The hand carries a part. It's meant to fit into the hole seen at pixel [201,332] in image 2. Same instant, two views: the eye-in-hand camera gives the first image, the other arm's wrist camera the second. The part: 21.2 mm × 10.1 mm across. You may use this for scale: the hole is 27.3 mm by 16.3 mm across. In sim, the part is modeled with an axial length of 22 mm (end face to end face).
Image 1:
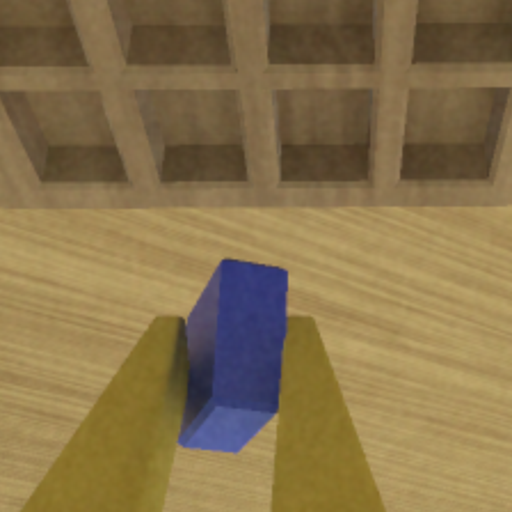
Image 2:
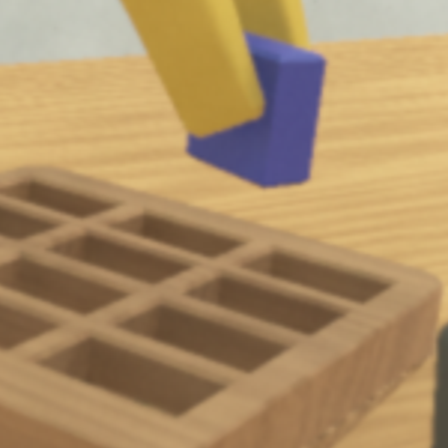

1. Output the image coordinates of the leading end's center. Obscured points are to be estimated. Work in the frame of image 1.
(235, 289)

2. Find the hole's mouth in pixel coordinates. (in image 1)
(194, 143)

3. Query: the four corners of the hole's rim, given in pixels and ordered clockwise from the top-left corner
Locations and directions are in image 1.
(132, 93), (234, 93), (248, 185), (159, 186)

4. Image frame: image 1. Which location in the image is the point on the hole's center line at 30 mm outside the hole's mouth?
(179, 303)

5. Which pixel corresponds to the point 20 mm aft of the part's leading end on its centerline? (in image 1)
(228, 416)

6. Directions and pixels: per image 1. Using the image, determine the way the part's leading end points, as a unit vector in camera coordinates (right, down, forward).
[0.00, -0.84, 0.54]

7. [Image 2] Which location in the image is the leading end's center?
(245, 171)

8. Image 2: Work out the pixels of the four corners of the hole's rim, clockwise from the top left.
(110, 322), (160, 298), (293, 342), (247, 370)

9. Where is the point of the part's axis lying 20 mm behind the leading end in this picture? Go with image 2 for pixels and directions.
(259, 55)

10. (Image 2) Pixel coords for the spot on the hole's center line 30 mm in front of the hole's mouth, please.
(221, 166)

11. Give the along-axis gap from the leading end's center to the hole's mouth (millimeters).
27.7 mm

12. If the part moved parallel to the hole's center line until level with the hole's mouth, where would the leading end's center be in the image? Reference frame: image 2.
(226, 319)

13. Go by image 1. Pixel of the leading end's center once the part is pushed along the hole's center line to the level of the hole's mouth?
(243, 143)

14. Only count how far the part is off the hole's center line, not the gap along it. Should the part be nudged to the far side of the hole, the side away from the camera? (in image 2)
No

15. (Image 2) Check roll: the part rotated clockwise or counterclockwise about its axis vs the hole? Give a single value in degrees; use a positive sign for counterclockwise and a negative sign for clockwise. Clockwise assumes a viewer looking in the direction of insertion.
-21

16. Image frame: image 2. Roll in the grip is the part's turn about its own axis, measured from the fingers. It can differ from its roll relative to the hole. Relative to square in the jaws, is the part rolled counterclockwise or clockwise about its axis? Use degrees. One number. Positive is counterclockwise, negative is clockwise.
-21
